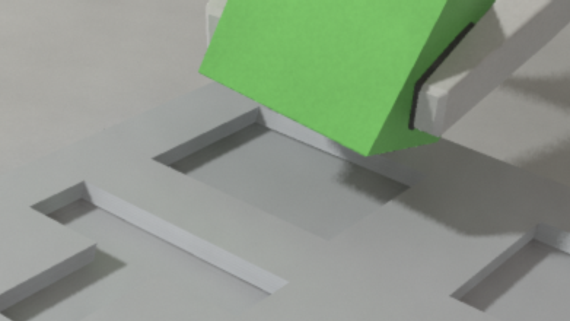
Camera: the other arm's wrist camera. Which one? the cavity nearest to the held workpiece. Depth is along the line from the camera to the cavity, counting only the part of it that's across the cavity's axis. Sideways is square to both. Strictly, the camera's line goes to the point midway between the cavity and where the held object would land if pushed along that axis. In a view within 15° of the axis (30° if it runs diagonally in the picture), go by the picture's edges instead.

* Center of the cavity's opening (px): (290, 167)
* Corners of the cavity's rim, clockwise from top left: (150, 158), (259, 106), (429, 175), (328, 241)
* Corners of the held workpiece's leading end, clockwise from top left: (197, 72), (282, 68), (437, 142), (366, 157)
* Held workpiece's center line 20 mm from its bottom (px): (367, 8)
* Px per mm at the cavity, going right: 5.0
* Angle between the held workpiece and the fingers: 53°
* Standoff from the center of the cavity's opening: 13.8 mm
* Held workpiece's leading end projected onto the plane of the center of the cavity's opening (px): (301, 171)
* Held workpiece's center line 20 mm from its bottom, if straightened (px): (349, 8)
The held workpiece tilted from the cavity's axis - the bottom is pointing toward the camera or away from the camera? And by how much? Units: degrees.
Toward, 11°
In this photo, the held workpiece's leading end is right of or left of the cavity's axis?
Right
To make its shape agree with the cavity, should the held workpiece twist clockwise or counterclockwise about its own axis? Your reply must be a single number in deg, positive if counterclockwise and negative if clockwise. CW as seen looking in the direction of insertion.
-1
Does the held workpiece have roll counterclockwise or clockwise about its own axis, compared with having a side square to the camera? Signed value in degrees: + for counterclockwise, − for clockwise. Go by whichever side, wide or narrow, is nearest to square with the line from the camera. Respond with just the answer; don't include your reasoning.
-20
